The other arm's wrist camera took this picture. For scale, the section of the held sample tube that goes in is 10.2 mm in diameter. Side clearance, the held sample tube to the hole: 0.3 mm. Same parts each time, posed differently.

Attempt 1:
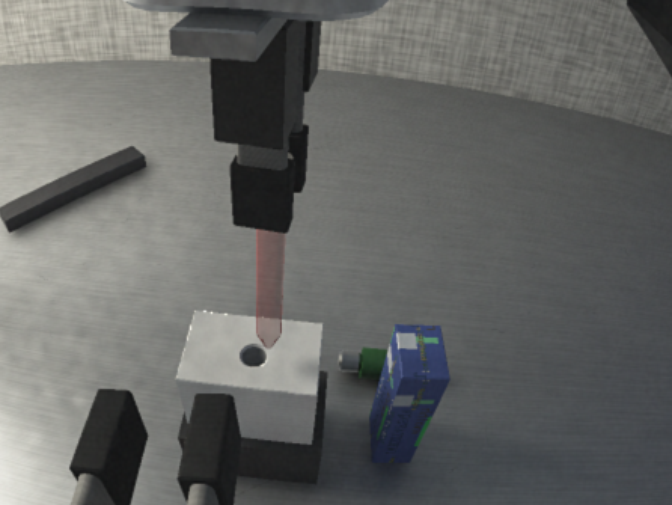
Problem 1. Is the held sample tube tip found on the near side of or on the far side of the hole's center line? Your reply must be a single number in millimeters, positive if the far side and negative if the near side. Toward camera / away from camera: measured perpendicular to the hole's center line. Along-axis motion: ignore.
-2.1

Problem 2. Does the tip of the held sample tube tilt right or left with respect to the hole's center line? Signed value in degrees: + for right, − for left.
-1.2

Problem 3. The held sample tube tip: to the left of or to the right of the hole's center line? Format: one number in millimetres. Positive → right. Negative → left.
6.2

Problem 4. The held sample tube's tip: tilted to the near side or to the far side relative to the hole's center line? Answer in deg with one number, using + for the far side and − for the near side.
-4.9
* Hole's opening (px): [254, 355]

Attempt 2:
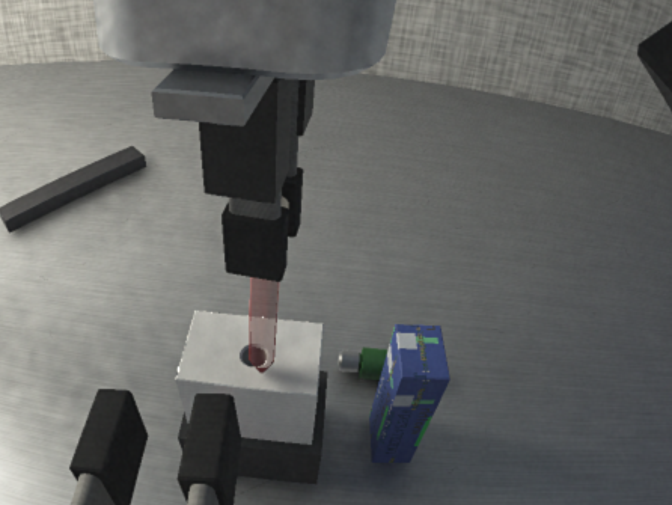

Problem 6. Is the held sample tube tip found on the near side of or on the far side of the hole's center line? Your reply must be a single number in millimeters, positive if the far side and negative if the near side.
-8.1

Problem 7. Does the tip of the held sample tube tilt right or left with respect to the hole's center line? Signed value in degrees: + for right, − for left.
-2.2

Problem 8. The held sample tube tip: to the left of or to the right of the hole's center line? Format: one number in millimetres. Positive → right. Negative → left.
2.8

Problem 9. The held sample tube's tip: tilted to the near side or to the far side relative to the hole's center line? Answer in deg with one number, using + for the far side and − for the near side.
0.0
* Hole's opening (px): [254, 355]

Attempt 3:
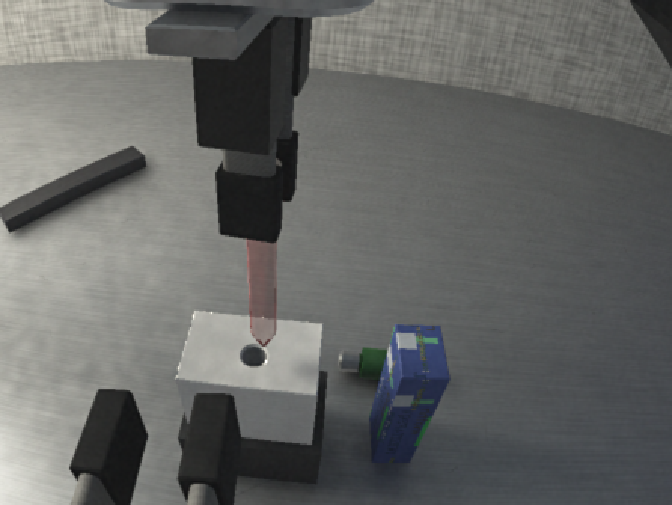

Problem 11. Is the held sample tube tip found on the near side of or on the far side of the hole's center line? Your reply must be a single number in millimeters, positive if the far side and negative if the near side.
-1.7

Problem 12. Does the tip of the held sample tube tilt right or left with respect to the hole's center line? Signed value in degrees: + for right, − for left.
0.0

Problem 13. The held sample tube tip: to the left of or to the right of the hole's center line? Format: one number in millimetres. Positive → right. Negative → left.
4.2

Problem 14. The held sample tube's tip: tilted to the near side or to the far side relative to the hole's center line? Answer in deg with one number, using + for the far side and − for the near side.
0.0
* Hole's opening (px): [254, 355]
